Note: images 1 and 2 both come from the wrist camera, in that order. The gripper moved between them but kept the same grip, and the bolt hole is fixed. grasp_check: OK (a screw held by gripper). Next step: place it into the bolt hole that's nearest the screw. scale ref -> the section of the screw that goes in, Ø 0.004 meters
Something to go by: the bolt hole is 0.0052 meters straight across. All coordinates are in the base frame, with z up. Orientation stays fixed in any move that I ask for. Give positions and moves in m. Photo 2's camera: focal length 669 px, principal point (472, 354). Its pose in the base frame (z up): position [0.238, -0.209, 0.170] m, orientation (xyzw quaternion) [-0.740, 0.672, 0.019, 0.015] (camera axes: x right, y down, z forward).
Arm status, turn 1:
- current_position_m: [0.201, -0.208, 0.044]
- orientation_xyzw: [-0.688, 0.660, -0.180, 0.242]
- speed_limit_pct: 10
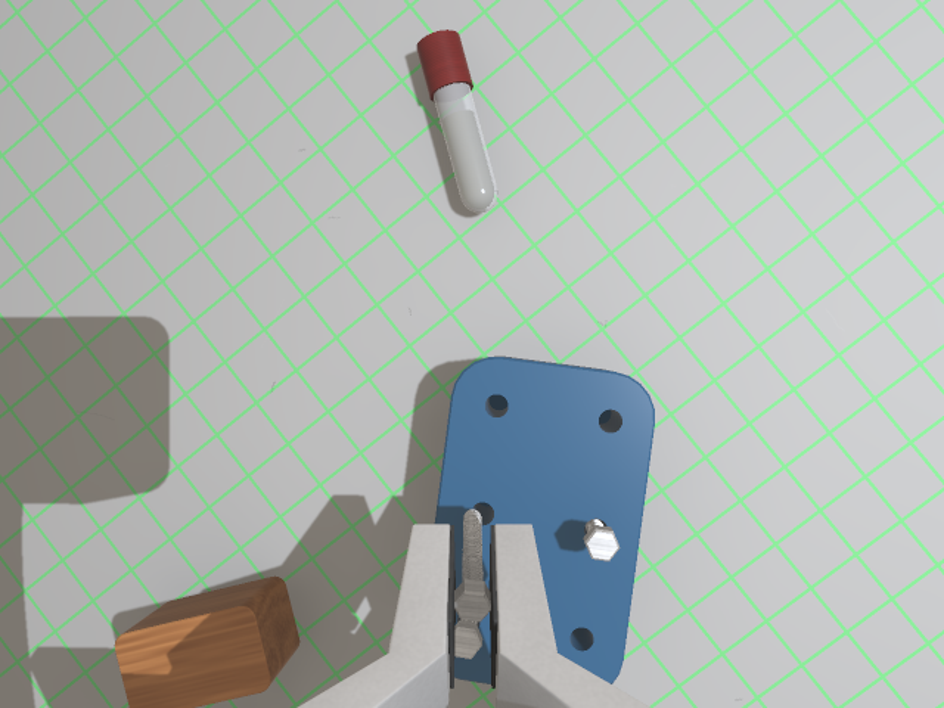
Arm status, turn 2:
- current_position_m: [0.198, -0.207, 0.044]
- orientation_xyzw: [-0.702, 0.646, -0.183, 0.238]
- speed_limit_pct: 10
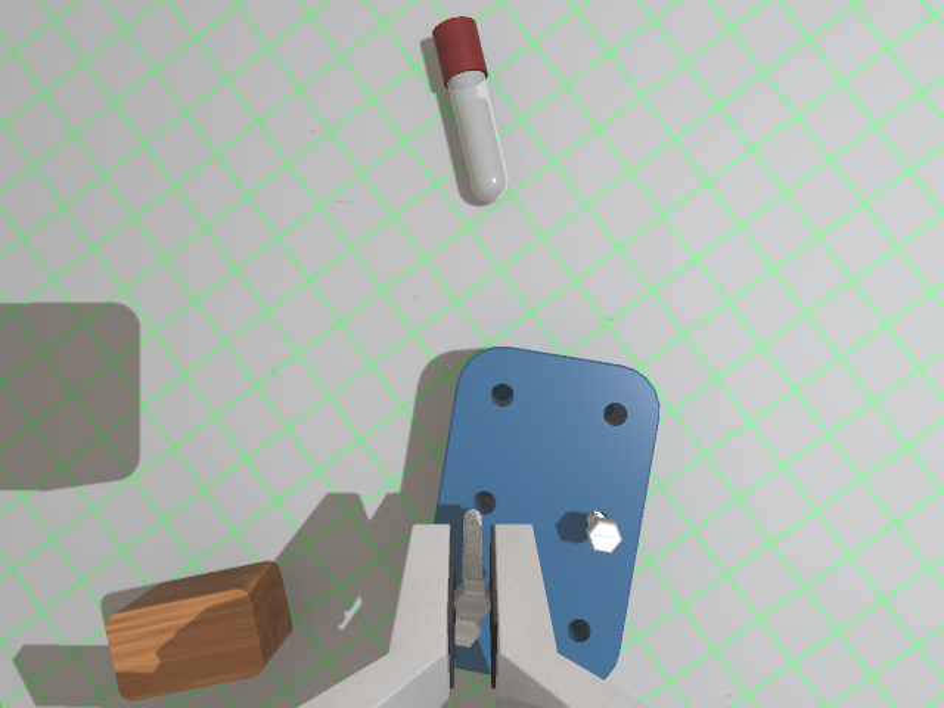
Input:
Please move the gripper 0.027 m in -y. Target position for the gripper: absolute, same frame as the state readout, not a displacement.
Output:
[0.198, -0.234, 0.044]
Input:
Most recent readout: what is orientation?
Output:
[-0.702, 0.646, -0.183, 0.238]
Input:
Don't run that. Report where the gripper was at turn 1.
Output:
[0.201, -0.208, 0.044]
